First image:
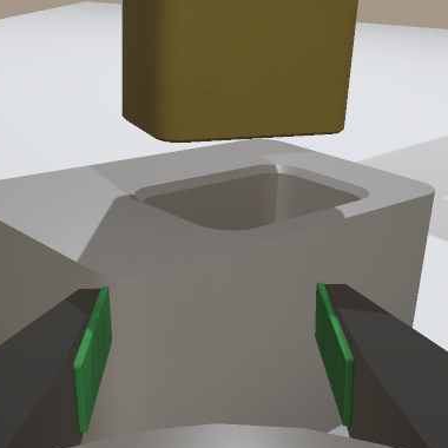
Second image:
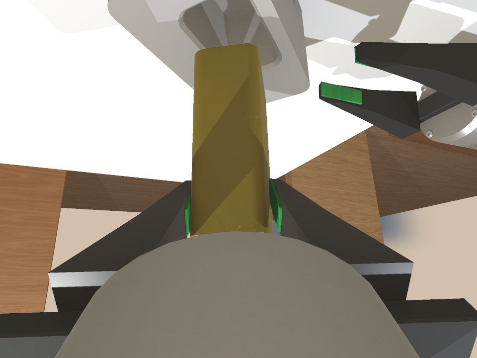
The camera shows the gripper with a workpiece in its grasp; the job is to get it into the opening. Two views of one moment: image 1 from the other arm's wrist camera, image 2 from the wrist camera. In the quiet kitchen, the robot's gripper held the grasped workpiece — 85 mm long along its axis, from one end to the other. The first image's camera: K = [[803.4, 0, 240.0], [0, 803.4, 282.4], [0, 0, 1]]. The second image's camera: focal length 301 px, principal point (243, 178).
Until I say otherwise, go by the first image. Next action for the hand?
Twist the workpiece 17° counterclockwise, as seen from its tail end. Shift the workpiece 6.7 mm right and 1.4 mm to the far side. Then guide it straight in.
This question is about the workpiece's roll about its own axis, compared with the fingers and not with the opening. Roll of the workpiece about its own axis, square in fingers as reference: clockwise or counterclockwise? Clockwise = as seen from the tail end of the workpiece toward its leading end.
Counterclockwise
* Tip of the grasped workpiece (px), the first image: (233, 124)
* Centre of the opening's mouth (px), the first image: (255, 192)
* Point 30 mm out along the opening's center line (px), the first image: (264, 72)
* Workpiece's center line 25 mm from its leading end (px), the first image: (239, 17)
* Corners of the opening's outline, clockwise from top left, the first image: (130, 192), (278, 163), (373, 193), (224, 231)
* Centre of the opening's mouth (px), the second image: (234, 42)
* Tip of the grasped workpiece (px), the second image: (233, 78)
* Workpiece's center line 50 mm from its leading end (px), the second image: (235, 167)
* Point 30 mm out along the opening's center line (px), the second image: (235, 91)
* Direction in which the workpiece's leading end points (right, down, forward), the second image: [-0.03, -0.95, 0.31]
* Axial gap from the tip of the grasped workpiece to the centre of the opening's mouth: 17.2 mm
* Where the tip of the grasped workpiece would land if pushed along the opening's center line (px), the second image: (233, 51)
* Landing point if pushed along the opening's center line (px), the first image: (229, 192)
